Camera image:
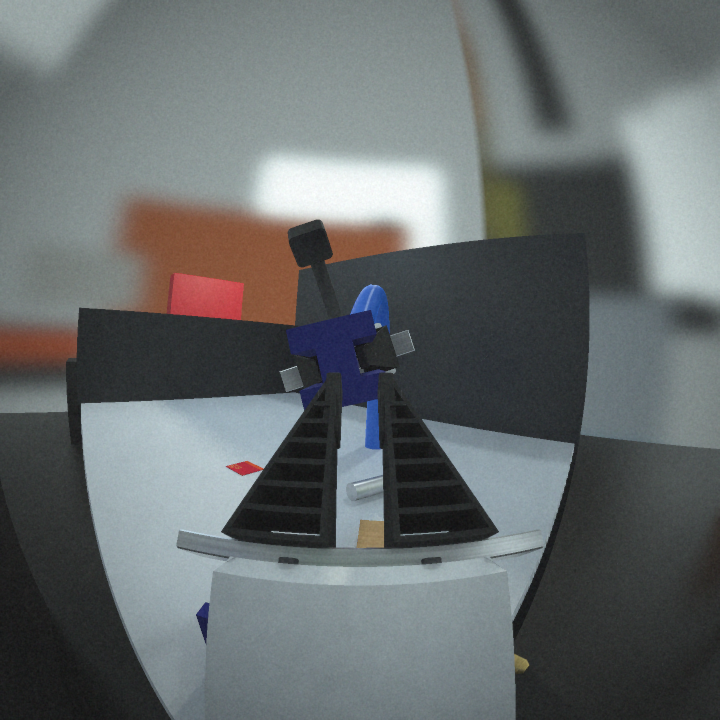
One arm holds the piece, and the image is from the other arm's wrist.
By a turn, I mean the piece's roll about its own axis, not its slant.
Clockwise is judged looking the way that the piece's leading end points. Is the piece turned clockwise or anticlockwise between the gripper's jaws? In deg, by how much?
anticlockwise, 5.0 degrees
